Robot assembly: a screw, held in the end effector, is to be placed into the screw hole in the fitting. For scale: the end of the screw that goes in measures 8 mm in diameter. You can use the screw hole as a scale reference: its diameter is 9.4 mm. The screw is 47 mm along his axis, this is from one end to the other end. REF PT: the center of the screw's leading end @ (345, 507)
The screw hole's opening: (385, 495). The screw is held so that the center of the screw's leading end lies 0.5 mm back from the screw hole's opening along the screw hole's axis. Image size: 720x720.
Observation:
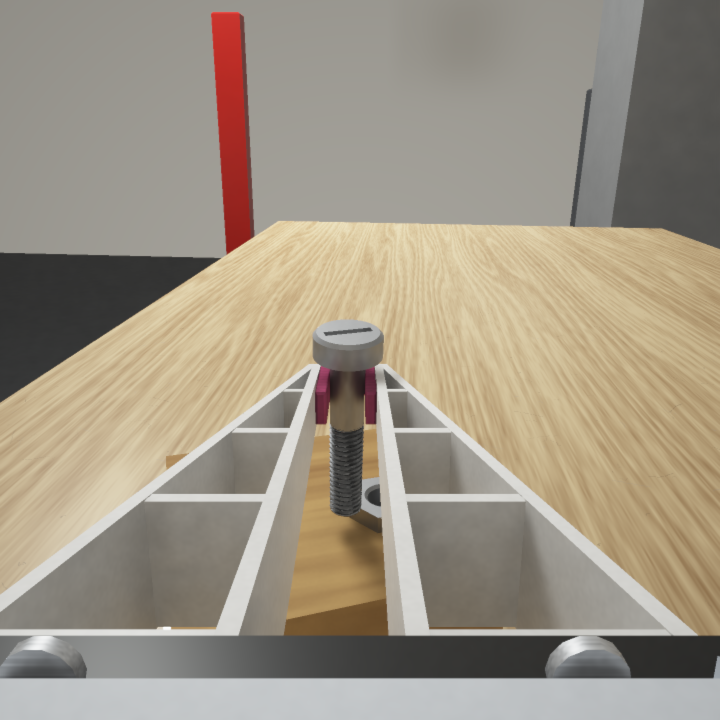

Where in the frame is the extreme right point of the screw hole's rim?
(404, 495)
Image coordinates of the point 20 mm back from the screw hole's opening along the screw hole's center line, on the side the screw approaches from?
(387, 424)
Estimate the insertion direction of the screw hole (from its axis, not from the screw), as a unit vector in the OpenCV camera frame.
[-0.01, 0.94, 0.34]
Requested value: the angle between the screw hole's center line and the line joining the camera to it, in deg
58
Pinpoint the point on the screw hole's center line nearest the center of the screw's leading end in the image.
(386, 493)
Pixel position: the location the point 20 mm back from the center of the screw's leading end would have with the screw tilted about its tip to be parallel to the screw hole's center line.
(345, 433)
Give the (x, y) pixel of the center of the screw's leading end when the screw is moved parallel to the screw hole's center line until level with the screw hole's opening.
(345, 508)
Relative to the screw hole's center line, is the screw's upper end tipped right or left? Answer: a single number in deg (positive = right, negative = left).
+1
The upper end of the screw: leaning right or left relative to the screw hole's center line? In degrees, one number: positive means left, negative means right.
-1
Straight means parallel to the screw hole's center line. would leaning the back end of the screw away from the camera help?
yes
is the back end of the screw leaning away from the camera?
no
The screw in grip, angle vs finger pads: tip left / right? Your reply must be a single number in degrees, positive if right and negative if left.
-1
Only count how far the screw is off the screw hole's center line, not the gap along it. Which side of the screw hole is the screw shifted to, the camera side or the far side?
The camera side, 6.5 mm.
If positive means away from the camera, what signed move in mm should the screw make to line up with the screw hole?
+6.5 mm
